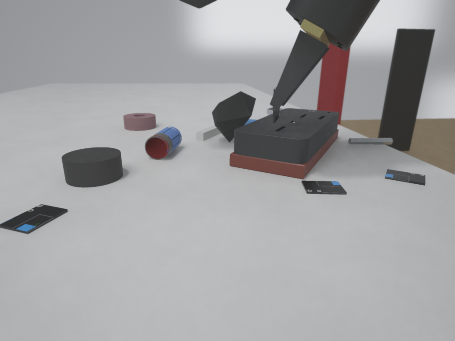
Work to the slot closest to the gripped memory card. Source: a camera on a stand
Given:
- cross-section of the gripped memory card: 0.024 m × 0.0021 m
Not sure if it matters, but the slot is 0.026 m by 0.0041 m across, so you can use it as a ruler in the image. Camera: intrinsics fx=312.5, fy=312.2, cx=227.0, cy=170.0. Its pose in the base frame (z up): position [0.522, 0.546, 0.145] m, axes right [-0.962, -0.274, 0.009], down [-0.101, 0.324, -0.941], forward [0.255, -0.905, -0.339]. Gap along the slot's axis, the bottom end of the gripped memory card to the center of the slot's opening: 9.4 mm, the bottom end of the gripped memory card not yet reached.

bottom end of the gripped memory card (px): (276, 119)
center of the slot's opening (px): (280, 128)
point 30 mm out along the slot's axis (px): (282, 98)
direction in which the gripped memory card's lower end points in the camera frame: [0.04, 0.91, 0.42]
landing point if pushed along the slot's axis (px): (275, 129)
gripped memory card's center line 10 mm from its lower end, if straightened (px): (276, 109)
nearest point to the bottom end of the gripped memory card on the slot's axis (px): (281, 119)
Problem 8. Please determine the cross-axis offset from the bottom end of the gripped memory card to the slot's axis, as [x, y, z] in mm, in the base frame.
[-4.4, -3.5, 0.0]
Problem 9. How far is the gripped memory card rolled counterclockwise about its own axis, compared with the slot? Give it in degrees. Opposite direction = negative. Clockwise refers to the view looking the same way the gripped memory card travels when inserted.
9
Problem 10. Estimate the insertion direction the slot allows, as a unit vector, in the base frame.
[0.00, 0.00, -1.00]
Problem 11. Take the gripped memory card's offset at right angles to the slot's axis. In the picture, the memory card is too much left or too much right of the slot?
Too much left
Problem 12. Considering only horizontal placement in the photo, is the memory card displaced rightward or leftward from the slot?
It's displaced leftward.
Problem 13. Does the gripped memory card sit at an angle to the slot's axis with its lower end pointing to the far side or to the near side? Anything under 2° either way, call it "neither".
far side
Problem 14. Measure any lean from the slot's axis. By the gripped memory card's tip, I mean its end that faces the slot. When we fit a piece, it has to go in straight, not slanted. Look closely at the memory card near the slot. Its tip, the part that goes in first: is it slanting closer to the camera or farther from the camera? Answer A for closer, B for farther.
B
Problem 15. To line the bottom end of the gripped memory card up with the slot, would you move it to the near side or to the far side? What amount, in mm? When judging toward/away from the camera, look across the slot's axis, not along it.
Unclear from this view: probably between 11.0 mm to the near side and 9.0 mm to the far side. A closer look or another angle would help.
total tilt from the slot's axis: 5°
